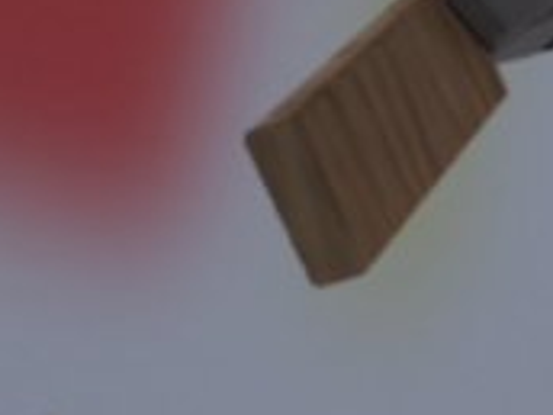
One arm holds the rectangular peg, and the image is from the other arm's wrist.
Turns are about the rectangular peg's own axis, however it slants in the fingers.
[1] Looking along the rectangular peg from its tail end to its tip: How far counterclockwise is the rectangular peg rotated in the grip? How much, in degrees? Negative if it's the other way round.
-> 18

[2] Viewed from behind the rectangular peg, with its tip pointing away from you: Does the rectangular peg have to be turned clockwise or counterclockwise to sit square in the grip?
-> Clockwise

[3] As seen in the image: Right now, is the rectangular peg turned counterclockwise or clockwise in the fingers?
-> Clockwise

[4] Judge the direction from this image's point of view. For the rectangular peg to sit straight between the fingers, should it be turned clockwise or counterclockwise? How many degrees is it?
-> Counterclockwise, 18°
